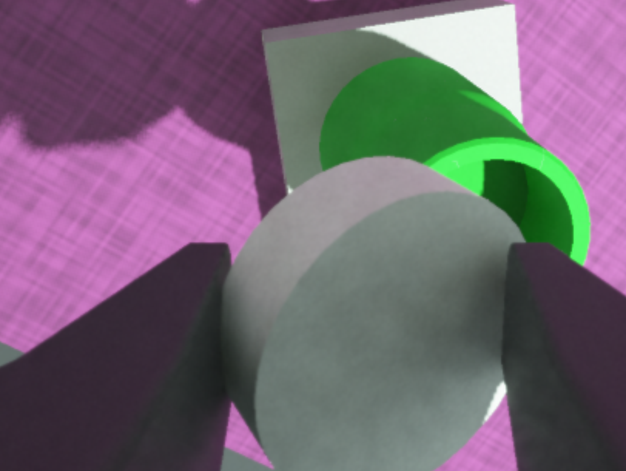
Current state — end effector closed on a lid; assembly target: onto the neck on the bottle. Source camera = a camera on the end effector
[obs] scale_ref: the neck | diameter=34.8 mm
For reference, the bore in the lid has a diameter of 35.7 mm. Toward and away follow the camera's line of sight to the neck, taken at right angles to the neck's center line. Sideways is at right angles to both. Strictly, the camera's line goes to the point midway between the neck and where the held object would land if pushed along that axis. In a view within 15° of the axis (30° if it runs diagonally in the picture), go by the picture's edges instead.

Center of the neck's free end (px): (487, 247)
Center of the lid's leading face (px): (356, 298)
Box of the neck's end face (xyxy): [380, 143, 587, 344]
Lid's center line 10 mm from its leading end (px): (399, 339)
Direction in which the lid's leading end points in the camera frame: [-0.52, -0.23, 0.82]
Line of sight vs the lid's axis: 43 degrees
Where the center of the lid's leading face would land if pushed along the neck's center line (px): (338, 247)
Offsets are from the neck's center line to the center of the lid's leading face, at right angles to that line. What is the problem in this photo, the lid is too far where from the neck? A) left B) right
A
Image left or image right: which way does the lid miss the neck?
Image left
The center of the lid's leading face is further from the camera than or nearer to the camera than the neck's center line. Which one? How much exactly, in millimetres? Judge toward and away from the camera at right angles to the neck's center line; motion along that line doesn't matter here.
12.9 mm nearer
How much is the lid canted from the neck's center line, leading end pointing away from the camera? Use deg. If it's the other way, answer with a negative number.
-11
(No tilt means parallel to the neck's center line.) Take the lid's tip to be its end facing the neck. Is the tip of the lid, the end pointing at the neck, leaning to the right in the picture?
No
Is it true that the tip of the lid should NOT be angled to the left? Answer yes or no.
yes
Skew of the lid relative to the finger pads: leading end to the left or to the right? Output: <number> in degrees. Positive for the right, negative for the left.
-32
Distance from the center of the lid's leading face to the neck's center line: 23.1 mm
